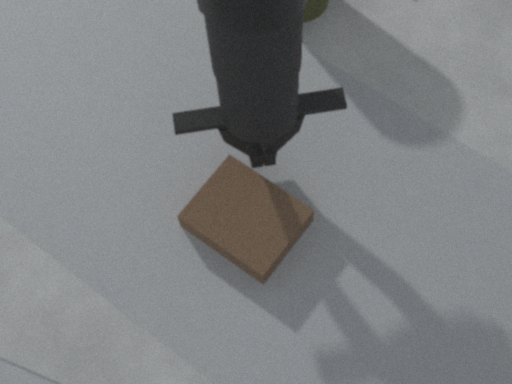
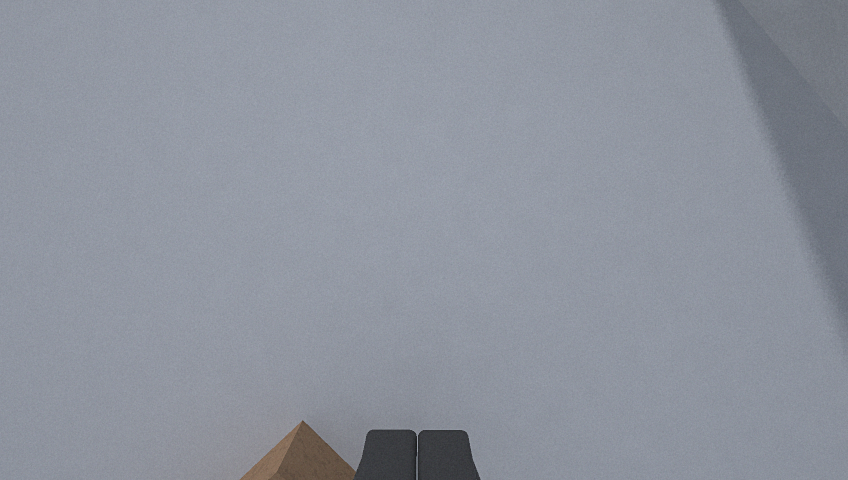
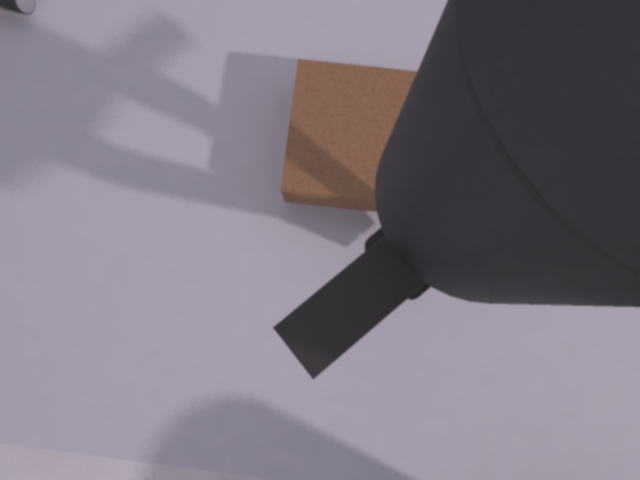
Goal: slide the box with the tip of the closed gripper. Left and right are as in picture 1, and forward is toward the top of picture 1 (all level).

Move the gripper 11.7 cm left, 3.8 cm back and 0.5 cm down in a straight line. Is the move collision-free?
No
